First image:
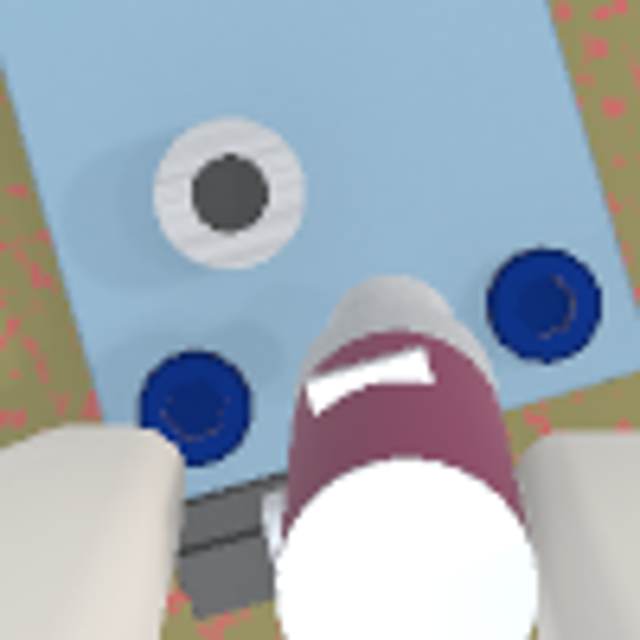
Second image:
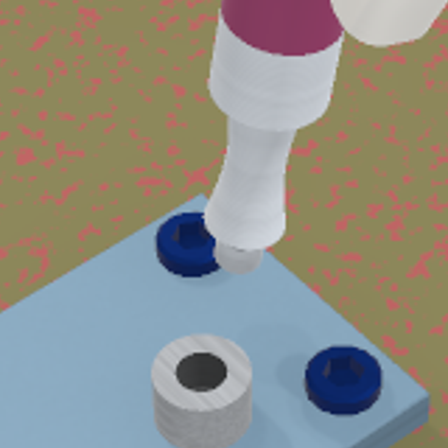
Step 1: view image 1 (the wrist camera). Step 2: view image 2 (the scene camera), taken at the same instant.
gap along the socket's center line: 2.4 mm
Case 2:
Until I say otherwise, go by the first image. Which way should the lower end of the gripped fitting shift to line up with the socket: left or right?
left
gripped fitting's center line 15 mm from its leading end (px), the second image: [260, 135]
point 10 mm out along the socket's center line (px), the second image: [199, 295]
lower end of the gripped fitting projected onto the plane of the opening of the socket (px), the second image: [237, 275]
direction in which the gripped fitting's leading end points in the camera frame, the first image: [0.01, -0.10, 0.99]
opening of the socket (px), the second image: [201, 372]
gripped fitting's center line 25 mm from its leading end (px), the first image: [396, 419]
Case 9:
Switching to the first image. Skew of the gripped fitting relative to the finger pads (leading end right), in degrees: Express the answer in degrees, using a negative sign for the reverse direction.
0
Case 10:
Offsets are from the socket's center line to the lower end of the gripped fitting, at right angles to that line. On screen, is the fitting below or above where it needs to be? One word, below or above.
below
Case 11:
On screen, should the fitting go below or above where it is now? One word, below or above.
above
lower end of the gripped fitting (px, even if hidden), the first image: [391, 323]
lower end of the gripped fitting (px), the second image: [237, 257]
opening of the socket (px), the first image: [229, 193]
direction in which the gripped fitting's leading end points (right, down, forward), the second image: [-0.10, 0.66, 0.75]
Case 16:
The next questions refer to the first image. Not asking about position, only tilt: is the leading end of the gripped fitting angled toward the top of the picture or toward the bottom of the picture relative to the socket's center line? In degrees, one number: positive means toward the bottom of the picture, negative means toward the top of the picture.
-8
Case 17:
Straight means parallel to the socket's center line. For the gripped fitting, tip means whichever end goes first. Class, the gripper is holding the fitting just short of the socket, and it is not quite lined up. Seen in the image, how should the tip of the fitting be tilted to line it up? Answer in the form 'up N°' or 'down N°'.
down 8°
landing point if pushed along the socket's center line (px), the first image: [389, 321]
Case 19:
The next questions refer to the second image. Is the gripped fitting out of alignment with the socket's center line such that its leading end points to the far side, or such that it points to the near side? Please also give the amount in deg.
1° to the near side
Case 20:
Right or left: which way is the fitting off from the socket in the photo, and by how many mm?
Right, 3.4 mm
